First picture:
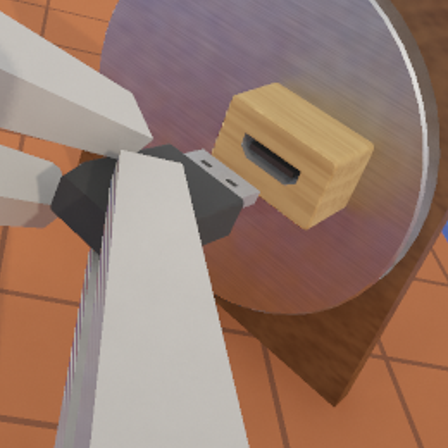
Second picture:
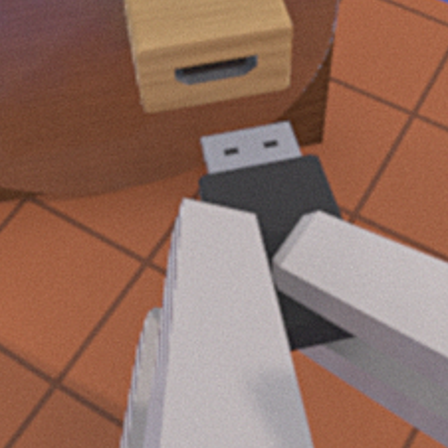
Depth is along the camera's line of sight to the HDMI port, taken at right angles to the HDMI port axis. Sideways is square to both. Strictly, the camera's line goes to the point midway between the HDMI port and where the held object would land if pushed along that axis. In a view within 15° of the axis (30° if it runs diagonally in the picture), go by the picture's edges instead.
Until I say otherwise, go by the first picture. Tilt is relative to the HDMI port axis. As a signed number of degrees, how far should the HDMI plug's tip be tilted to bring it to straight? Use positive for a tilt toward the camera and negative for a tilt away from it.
+6°
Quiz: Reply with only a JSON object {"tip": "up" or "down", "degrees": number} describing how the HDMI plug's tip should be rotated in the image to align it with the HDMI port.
{"tip": "up", "degrees": 4}
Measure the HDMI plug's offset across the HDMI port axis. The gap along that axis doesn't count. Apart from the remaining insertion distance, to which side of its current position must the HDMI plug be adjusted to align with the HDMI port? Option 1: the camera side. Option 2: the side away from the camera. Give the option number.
2
